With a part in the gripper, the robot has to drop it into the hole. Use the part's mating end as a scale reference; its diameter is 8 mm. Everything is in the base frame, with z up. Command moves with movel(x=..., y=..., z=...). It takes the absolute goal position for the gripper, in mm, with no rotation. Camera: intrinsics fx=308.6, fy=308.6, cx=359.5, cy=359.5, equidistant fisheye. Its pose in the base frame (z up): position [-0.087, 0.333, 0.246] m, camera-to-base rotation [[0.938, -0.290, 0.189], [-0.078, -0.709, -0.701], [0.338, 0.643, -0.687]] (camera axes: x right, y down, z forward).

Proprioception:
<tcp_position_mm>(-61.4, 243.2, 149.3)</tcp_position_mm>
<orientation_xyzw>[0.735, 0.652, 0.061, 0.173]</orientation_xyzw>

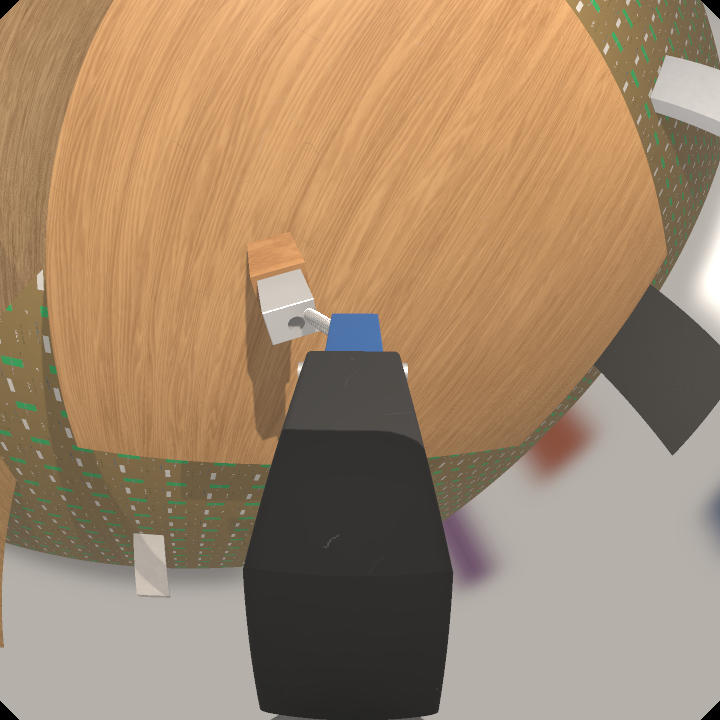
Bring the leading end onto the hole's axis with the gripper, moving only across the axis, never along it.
movel(x=-69.2, y=238.4, z=149.3)

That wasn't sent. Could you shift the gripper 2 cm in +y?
movel(x=-61.4, y=263.2, z=149.3)

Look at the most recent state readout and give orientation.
[0.735, 0.652, 0.061, 0.173]
